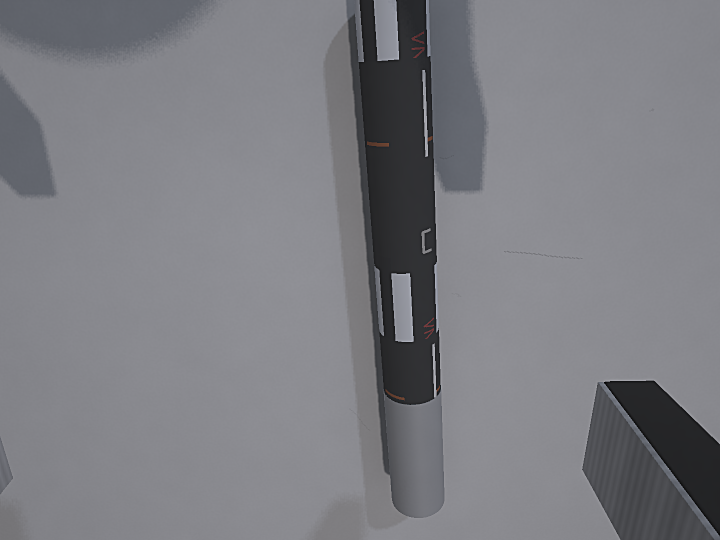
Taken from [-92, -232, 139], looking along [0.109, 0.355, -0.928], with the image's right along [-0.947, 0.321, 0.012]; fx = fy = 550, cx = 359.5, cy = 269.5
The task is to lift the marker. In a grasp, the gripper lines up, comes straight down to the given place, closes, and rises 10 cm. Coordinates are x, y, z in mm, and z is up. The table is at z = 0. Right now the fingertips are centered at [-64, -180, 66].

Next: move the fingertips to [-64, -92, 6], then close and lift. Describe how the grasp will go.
The fingers miss it, and close on air.

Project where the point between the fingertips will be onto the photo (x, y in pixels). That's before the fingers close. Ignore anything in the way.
[413, 526]

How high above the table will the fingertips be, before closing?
6 mm

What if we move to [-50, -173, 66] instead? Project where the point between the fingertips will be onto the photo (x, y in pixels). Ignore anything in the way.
[232, 487]

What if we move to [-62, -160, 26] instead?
[334, 394]
